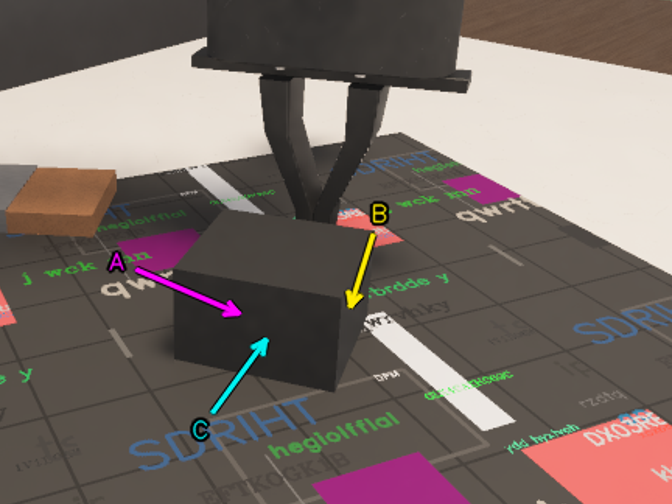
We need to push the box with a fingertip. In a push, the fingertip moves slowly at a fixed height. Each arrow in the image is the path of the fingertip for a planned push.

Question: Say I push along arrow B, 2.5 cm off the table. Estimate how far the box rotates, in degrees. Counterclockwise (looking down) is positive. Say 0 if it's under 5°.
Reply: -47
